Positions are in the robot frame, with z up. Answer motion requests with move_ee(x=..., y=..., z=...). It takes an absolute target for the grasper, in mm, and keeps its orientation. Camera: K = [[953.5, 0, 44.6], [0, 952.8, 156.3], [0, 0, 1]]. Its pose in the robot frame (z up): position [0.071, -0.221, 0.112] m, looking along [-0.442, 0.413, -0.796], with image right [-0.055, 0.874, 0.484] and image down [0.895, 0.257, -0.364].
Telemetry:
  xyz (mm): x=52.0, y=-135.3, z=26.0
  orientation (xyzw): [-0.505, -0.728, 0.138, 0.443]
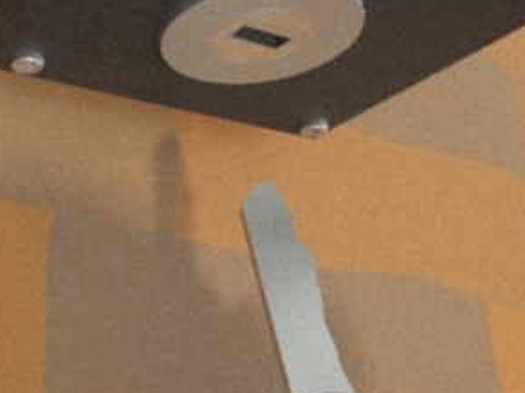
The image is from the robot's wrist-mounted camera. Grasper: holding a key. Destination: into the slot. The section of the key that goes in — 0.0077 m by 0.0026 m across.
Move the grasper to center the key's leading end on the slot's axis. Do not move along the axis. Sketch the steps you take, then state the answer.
Now at x=52.0, y=-135.3, z=26.0
Move by x=0.9, y=-8.0, z=12.0
x: 52.0 + 0.9 = 52.9
y: -135.3 - 8.0 = -143.3
z: 26.0 + 12.0 = 38.0
Answer: move_ee(x=52.9, y=-143.3, z=38.0)
